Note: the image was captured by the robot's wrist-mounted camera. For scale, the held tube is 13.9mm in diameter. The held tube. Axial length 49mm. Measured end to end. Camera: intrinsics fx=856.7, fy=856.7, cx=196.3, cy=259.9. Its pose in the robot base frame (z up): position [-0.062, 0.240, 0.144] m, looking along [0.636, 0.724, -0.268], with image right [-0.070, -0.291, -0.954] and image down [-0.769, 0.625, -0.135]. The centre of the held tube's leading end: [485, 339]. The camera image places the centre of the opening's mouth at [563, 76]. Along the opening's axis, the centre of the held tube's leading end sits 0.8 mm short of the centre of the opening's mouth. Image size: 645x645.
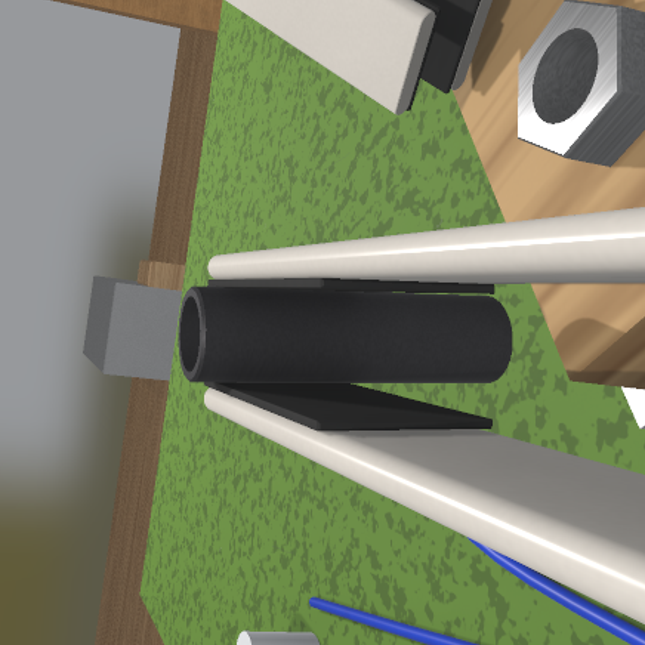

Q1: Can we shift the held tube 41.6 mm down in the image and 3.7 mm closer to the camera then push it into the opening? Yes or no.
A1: No. That move goes the wrong way. Tilt the held tube's tail end 5 deg up in the image, pivoting on its tip. Move the held tube 41.6 mm up in the image and 3.7 mm closer to the camera. Then guide it straight in.
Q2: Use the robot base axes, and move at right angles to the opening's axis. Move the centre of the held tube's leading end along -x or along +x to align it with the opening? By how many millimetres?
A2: +x, 24.8 mm
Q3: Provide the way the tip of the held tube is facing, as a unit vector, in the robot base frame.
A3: [0.07, -0.06, -1.00]
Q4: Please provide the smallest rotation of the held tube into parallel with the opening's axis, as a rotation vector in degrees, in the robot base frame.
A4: [3, 4, 0]
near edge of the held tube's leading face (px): [512, 350]
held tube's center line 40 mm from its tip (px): [247, 335]
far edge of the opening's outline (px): [534, 78]
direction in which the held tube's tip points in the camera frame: [0.96, 0.04, 0.27]
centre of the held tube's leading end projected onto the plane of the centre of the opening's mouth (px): [490, 339]
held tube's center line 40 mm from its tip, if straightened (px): [249, 309]
